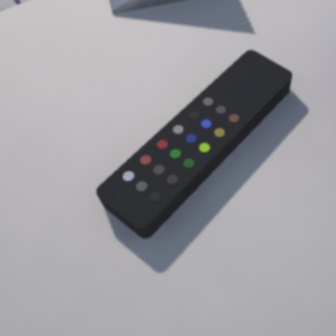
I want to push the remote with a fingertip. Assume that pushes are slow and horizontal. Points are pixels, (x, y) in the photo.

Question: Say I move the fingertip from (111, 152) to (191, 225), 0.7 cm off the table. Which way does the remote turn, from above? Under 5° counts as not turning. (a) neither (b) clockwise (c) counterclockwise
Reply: c
